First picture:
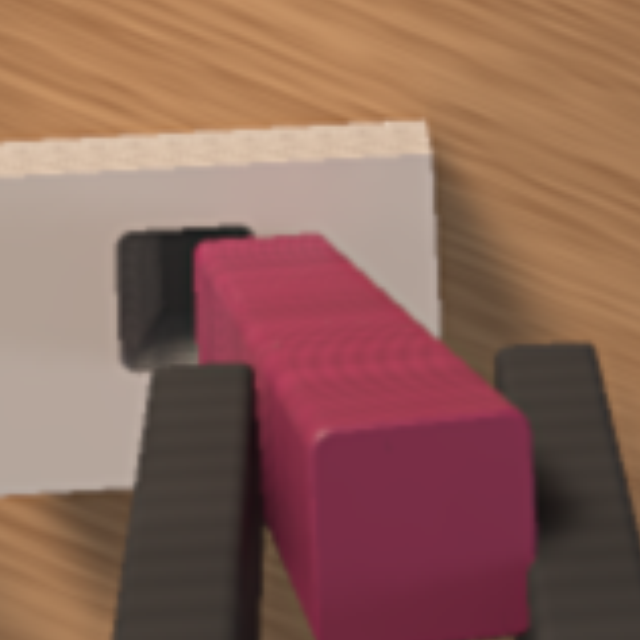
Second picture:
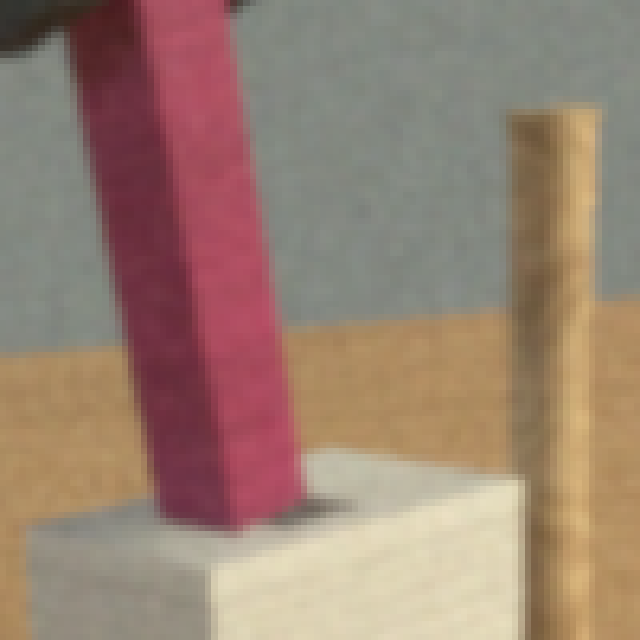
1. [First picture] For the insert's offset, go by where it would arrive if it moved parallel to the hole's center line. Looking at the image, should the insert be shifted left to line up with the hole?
Yes
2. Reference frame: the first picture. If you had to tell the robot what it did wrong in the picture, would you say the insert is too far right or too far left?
I'd say it's too far right.
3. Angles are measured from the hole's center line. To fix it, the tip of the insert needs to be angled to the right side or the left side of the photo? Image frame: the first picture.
It needs to be angled to the right side.
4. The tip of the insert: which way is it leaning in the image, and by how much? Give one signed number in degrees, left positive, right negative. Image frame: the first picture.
11°
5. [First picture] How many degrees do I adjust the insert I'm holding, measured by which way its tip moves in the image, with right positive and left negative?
11°
